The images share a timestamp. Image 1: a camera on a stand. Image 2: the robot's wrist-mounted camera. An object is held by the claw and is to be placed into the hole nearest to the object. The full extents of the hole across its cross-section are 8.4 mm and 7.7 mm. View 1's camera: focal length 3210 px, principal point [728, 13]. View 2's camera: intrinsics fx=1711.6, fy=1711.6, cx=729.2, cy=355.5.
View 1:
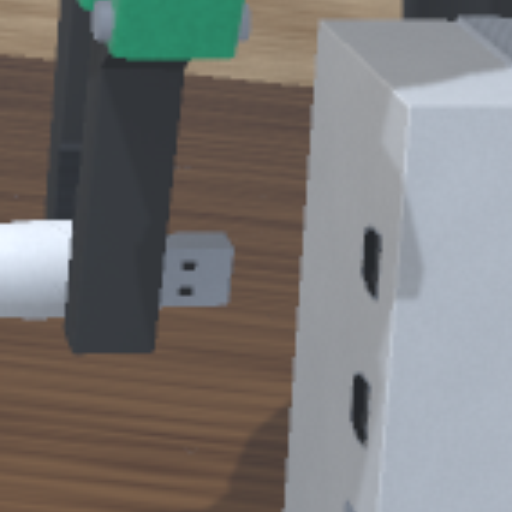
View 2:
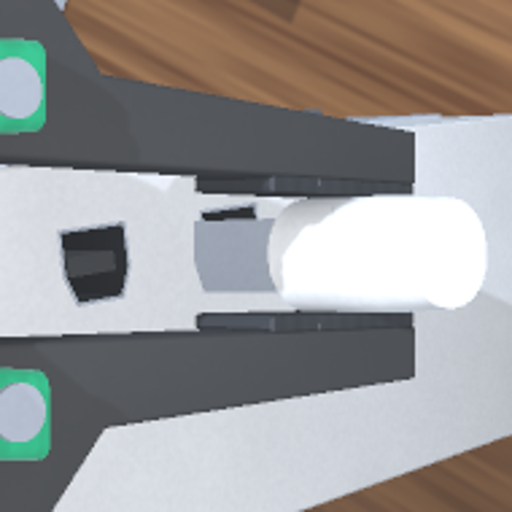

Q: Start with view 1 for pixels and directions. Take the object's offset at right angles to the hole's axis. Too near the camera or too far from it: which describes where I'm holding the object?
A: Too near the camera.
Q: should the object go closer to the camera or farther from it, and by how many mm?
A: farther from the camera, 0.9 mm
